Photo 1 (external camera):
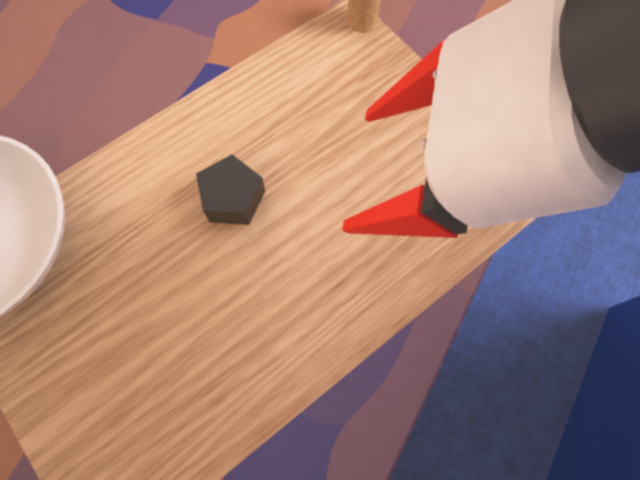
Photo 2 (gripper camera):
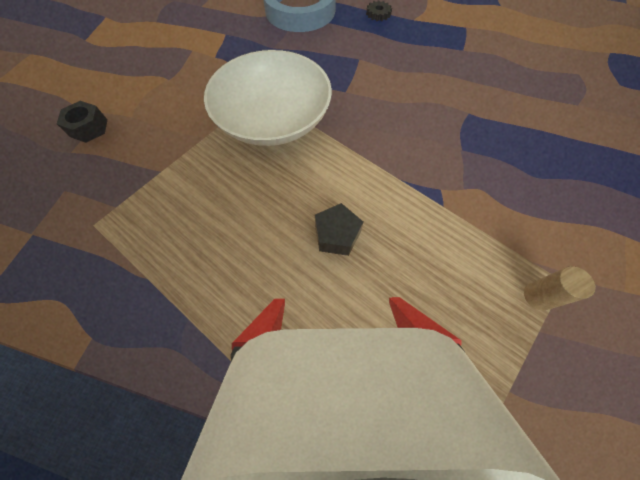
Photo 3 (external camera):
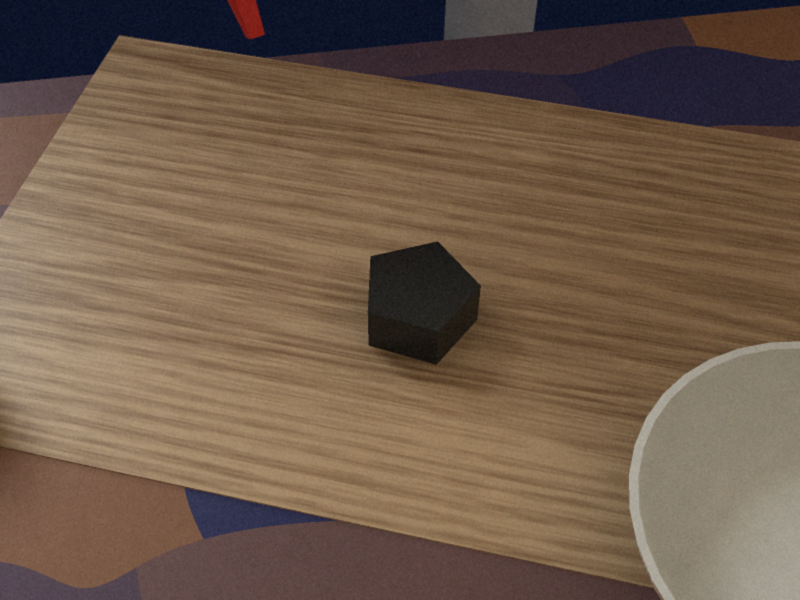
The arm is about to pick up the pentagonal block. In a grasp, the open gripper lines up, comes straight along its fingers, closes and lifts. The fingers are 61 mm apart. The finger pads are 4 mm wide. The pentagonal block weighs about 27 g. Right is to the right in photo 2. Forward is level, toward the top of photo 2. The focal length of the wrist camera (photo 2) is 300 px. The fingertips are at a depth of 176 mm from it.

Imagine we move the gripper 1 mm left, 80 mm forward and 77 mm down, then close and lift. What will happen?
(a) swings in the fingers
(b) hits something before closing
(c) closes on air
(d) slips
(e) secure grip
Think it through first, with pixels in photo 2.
Open fingertips: (296, 234) and (362, 233)
Their height above the table: 12 mm
Way in: clear.
The fingers overlap it by 14 mm from their tips.
Width at the pads: 38 mm
Once gripped, the pads press on it about 20° from head-on.
Weight: about 27 g
Center of mass: (337, 230)
The pads can hold that.
Answer: e
